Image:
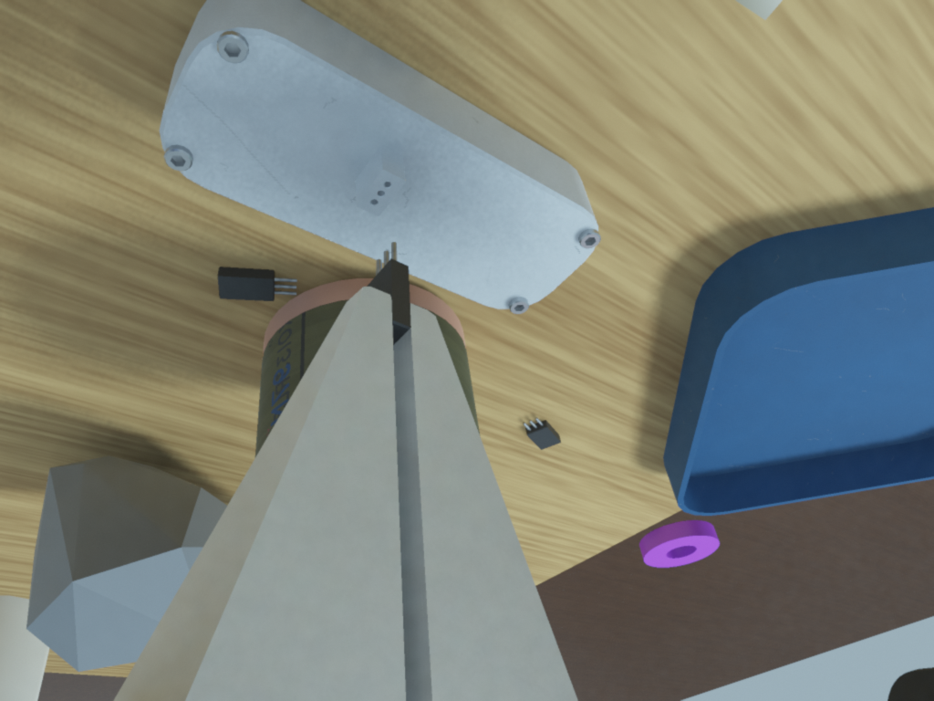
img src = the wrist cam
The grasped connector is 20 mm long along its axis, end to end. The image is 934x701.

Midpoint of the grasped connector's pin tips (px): [386, 252]
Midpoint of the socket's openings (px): [380, 193]
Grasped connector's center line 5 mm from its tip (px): [386, 272]
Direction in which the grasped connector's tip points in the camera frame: [-0.08, -0.79, 0.60]
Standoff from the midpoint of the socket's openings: 19.1 mm
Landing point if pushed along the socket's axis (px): [381, 185]
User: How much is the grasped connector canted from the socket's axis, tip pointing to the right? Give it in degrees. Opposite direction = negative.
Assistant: +3
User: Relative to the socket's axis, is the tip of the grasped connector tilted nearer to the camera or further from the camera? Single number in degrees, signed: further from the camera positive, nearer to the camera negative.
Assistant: -1
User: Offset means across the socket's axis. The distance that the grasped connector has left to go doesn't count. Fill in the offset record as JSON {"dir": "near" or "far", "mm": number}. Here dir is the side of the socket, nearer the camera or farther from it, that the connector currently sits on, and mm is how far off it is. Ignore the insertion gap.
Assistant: {"dir": "near", "mm": 1.9}
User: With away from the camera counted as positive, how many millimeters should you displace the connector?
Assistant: 1.9 mm
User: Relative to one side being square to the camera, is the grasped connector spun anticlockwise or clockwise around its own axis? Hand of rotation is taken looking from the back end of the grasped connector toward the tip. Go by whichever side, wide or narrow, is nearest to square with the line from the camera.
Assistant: Clockwise
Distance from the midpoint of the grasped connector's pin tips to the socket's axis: 1.9 mm
